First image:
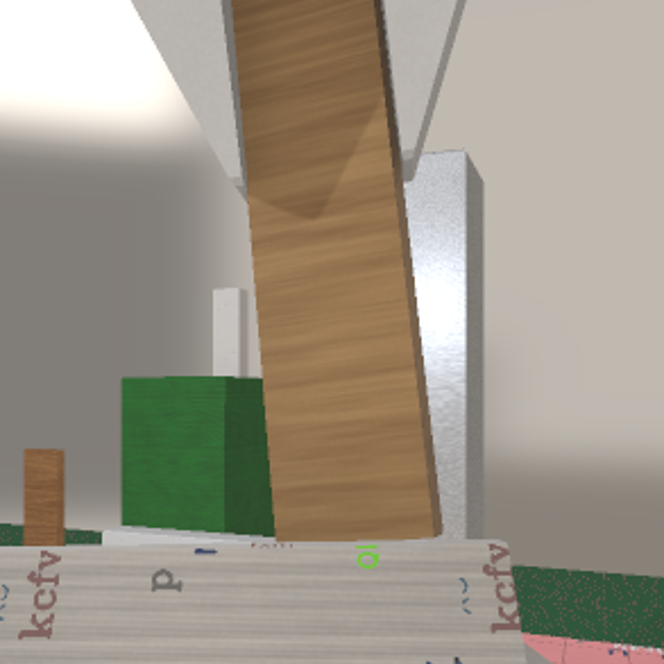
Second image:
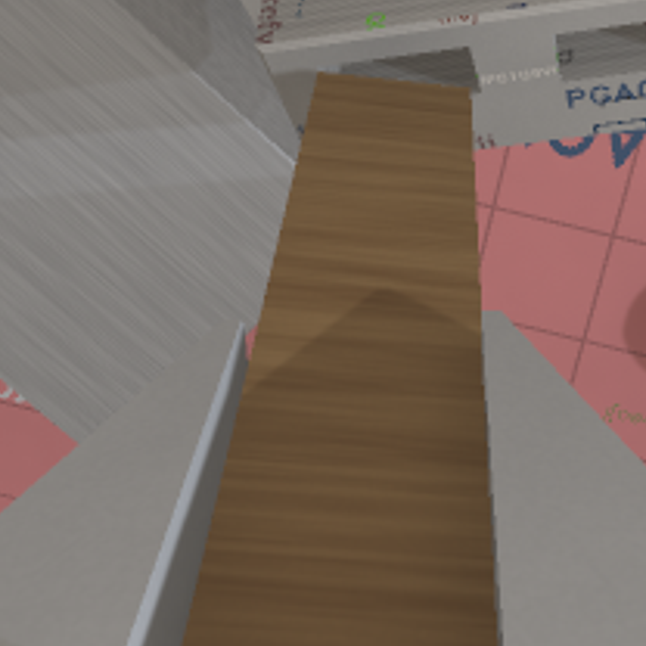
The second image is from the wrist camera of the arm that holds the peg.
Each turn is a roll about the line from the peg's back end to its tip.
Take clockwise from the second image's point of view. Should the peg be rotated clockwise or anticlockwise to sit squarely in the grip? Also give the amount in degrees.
Anticlockwise, 9°
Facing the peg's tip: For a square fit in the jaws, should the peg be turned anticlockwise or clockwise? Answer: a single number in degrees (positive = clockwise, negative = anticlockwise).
9
